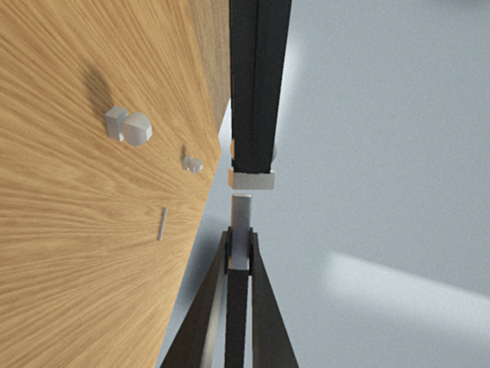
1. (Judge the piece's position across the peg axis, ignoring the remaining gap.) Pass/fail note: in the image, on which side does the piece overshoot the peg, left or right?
Right
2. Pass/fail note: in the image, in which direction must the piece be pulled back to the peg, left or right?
Left
